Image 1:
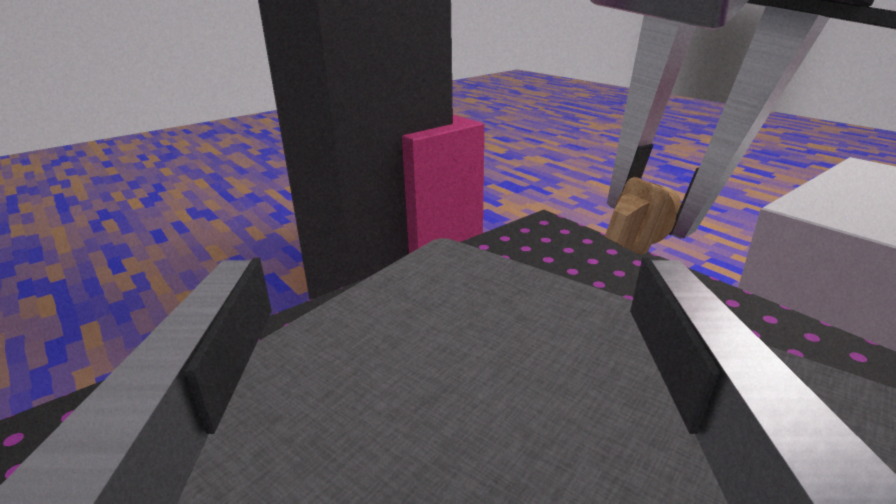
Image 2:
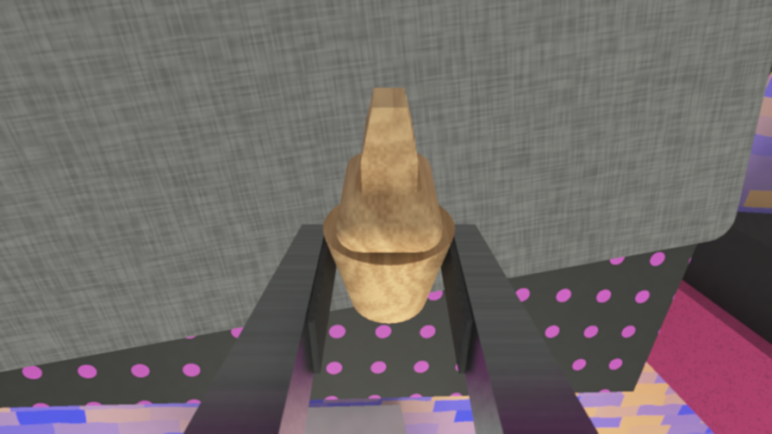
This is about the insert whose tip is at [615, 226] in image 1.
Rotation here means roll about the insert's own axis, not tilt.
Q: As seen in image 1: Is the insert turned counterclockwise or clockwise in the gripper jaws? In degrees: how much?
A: 0°
